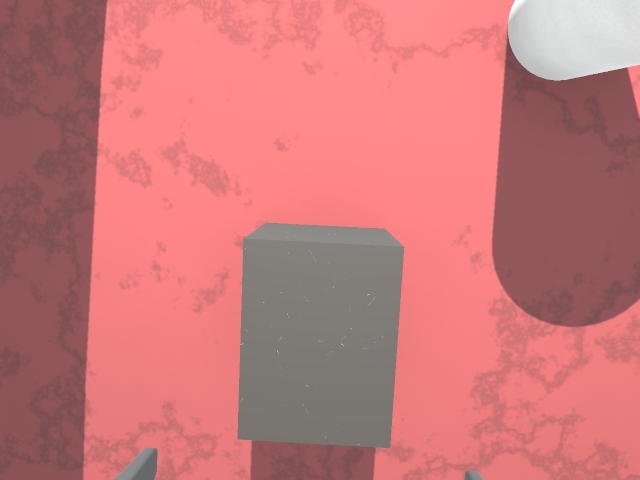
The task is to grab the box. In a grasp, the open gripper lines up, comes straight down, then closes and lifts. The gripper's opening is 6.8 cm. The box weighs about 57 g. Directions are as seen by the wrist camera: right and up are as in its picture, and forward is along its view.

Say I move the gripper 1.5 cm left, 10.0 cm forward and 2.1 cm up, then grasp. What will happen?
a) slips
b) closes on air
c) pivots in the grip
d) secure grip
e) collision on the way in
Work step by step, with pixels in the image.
Open fingertips: (198, 305) and (359, 316)
Their height above the table: 2.0 cm
Way in: a finger hits the box at (366, 356).
Answer: e

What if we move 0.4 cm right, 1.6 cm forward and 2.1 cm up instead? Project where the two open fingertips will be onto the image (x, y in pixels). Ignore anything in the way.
(192, 348) and (459, 367)
